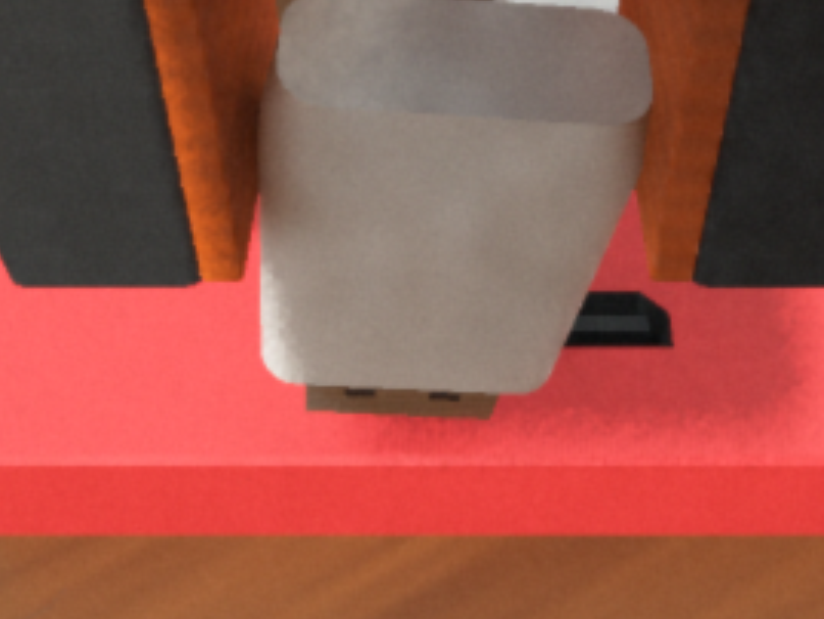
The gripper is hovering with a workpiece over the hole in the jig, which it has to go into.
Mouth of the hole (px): (582, 319)
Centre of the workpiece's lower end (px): (398, 388)
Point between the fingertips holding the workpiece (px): (447, 157)
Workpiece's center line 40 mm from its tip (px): (463, 73)
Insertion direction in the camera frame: [0.00, 0.61, 0.79]
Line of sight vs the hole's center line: 26°
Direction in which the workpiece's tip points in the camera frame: [-0.11, 0.60, 0.79]
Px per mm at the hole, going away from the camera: 11.0
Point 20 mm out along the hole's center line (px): (608, 193)
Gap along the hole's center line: 4.8 mm
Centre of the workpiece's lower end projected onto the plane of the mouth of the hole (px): (400, 412)
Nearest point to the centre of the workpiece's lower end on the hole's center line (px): (588, 292)
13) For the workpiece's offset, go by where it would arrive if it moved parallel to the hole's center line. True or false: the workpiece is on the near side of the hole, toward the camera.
True
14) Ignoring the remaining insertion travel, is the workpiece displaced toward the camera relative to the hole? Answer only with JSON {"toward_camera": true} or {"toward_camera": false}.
{"toward_camera": true}
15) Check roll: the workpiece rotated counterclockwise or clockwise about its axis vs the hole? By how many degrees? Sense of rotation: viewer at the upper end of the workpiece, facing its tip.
0°
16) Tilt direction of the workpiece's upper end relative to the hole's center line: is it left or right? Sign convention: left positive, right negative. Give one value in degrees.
-7
